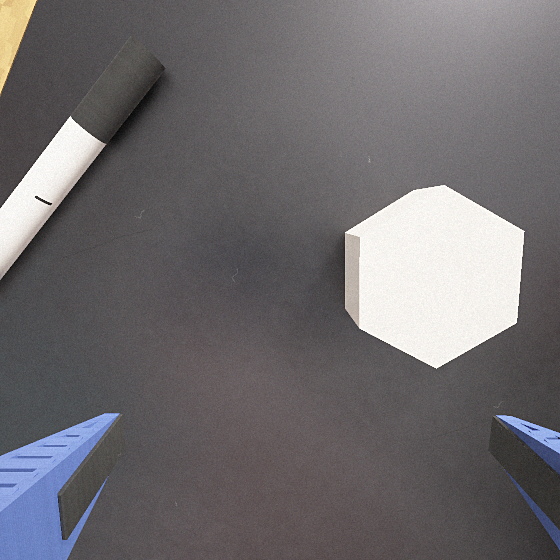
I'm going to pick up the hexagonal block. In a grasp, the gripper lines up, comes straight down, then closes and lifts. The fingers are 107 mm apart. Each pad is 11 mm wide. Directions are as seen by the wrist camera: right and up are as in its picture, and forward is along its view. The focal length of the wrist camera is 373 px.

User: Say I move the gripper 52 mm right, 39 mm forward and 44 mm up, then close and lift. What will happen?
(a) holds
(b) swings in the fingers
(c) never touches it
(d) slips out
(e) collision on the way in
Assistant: a

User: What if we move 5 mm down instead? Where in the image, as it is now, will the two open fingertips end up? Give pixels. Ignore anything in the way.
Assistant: (124, 448) and (489, 449)

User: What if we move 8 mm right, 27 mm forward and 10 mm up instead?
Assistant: (178, 374) and (471, 376)

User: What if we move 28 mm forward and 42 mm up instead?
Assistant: (156, 285) and (447, 288)

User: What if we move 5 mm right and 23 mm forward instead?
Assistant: (165, 404) and (466, 406)

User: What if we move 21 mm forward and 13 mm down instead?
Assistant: (149, 446) and (456, 447)

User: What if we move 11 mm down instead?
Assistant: (124, 467) and (490, 468)

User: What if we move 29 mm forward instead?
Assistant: (157, 399) and (446, 401)
